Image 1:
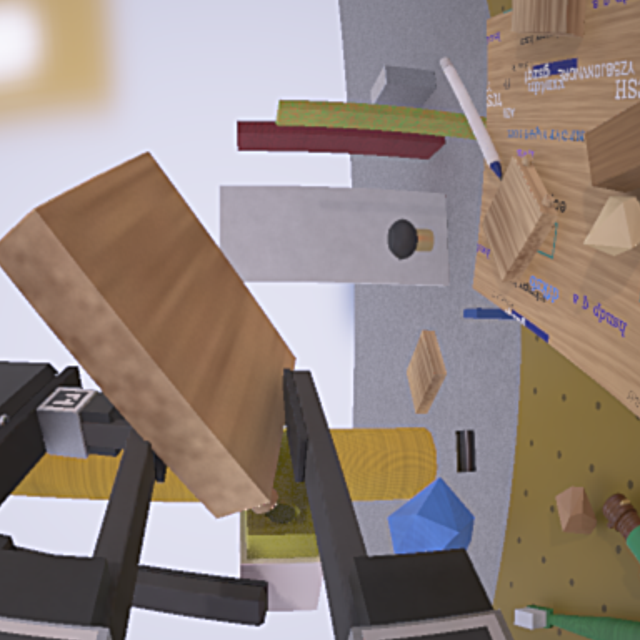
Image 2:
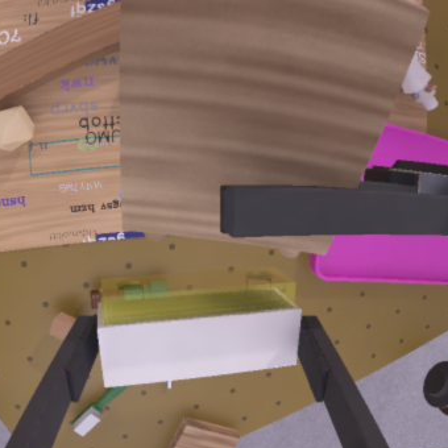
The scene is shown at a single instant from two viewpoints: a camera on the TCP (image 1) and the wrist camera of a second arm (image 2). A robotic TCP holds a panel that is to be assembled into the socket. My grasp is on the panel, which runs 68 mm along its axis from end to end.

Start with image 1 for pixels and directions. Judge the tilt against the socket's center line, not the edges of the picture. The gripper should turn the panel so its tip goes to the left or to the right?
So the tip goes to the left.
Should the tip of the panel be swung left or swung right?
It should be swung left.
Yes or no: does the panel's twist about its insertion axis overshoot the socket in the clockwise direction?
Yes
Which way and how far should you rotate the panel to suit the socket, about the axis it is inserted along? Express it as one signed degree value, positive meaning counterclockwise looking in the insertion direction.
+14°
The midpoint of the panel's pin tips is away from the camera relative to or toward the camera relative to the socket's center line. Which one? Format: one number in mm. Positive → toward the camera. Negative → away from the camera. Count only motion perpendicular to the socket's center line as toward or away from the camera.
6.9
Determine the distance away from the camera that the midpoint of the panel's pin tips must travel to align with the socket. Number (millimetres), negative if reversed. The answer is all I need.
6.9
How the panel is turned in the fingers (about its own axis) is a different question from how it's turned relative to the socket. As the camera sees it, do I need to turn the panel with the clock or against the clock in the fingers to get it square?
against
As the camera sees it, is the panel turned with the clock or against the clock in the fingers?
with
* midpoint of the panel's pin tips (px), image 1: (278, 447)
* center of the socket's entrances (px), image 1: (275, 465)
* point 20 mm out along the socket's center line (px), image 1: (279, 392)
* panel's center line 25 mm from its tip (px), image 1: (213, 363)
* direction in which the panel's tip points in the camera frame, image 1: [0.57, 0.75, 0.34]
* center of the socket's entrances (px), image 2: (196, 280)
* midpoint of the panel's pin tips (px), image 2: (222, 242)
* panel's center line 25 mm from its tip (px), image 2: (240, 163)
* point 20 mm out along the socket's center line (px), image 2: (195, 203)
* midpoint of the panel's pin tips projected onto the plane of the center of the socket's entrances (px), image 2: (222, 278)
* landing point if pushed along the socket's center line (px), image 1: (276, 482)
